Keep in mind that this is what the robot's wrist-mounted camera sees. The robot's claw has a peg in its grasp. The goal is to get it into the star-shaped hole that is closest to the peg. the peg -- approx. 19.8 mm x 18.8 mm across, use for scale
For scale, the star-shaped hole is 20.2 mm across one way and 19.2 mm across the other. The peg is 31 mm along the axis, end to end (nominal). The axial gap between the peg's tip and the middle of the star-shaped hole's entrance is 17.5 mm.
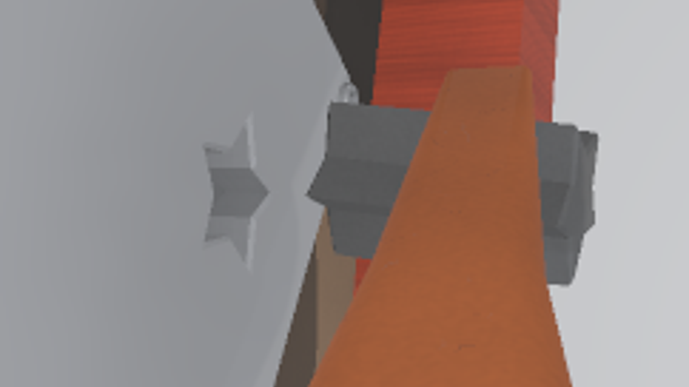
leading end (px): x=340, y=172
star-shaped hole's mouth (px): x=238, y=193
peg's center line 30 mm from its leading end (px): x=570, y=198
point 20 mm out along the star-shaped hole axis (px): x=372, y=196
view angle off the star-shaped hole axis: 61°
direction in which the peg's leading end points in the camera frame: [-0.97, -0.10, 0.22]
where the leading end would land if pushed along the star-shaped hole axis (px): x=220, y=170
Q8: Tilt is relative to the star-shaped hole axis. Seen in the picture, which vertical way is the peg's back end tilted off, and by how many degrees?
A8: Down, 6°
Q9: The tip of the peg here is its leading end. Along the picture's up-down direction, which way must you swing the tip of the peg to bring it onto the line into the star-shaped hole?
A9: Downward
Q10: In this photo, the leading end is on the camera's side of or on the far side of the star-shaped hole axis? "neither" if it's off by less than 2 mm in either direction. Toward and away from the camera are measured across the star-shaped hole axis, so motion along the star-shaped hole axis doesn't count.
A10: camera's side
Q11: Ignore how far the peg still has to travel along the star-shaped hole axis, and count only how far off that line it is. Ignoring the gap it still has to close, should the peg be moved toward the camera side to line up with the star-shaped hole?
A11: No
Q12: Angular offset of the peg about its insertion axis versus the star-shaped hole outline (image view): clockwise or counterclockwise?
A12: clockwise
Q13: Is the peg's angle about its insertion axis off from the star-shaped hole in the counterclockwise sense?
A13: No.
